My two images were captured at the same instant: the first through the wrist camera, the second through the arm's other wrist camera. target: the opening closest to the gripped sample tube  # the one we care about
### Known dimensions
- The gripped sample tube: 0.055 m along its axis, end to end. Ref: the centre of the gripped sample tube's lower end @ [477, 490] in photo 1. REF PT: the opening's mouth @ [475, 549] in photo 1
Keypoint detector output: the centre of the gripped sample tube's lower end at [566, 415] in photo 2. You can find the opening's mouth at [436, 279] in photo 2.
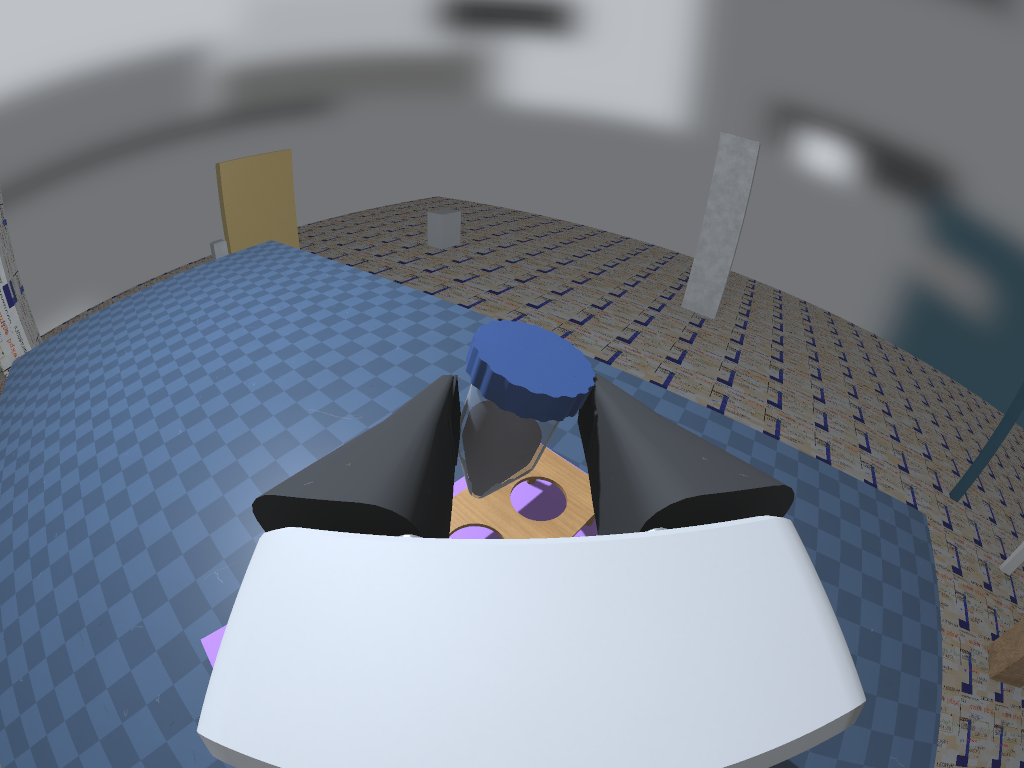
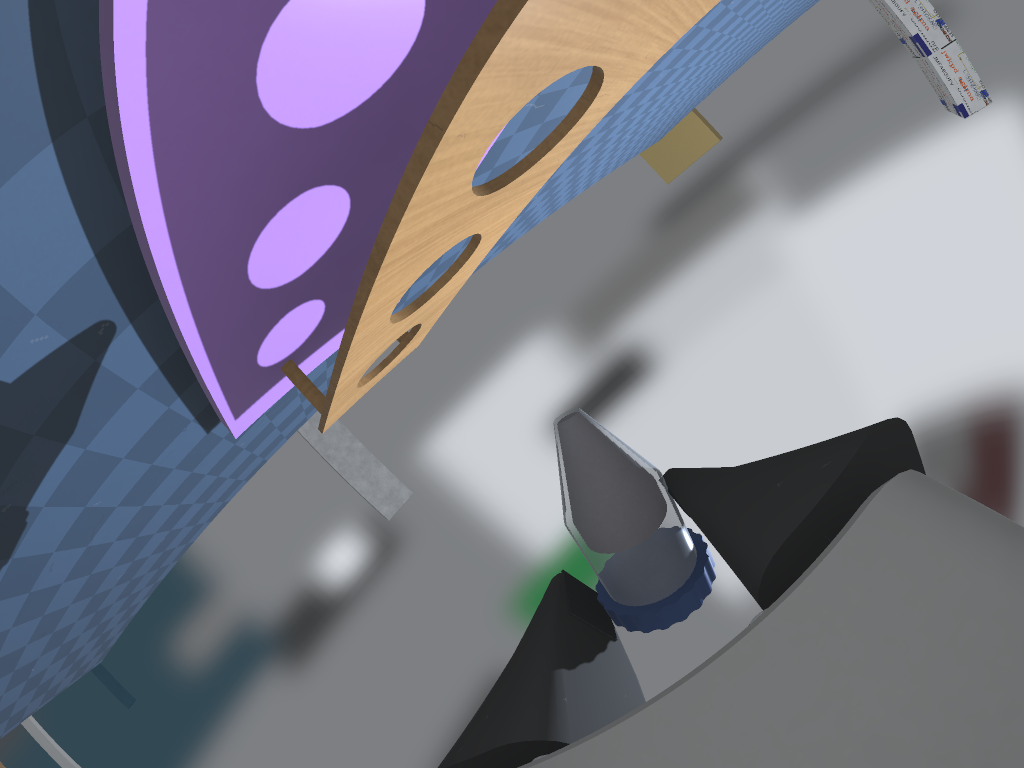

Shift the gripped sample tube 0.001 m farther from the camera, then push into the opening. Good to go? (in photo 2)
Not yet. Tilt the gripped sample tube's rear end 14 deg right, pivoting on its tip. Then make that move, and guide it straight in.
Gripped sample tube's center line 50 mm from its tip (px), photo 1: [529, 370]
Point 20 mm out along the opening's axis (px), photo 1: [475, 522]
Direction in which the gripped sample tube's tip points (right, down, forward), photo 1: [-0.31, 0.77, 0.56]
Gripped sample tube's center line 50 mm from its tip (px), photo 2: [653, 574]
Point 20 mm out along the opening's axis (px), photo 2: [503, 347]
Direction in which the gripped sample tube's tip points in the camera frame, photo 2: [-0.50, -0.85, -0.14]
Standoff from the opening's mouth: 0.040 m
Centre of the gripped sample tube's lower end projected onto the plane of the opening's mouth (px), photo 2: [434, 280]
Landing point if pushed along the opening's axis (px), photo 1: [476, 551]

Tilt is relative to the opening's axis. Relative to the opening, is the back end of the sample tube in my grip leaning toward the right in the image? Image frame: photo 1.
Yes
